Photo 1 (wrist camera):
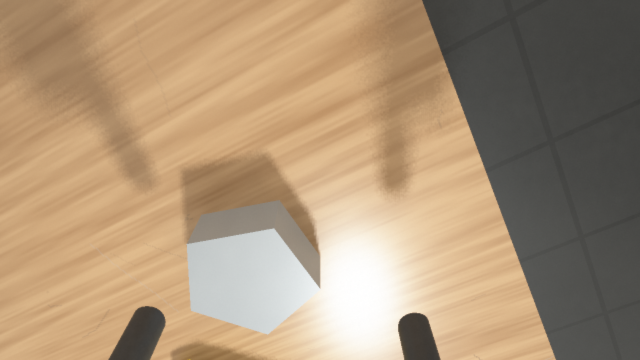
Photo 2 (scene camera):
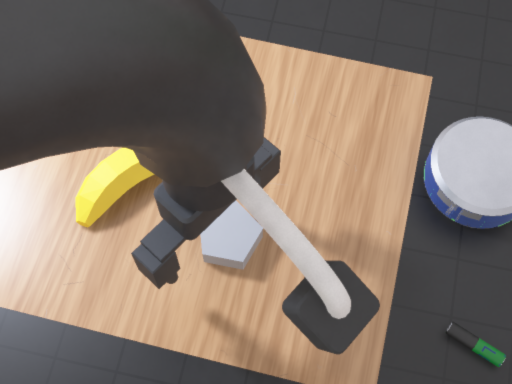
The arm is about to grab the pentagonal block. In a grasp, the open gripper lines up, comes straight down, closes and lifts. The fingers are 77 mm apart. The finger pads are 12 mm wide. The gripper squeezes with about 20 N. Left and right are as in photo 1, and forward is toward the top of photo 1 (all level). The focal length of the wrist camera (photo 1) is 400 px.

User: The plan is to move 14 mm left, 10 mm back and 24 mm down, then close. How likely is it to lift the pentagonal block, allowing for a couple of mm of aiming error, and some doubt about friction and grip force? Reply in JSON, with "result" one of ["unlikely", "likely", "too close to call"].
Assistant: {"result": "likely"}

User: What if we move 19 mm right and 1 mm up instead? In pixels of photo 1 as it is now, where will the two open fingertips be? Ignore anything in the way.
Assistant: (222, 319) and (454, 325)

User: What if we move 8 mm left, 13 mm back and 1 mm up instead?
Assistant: (149, 347) and (372, 352)

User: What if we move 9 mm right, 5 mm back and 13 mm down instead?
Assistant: (205, 301) and (415, 306)

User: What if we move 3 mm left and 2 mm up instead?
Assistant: (154, 322) and (389, 327)

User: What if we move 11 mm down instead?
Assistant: (176, 294) and (392, 299)
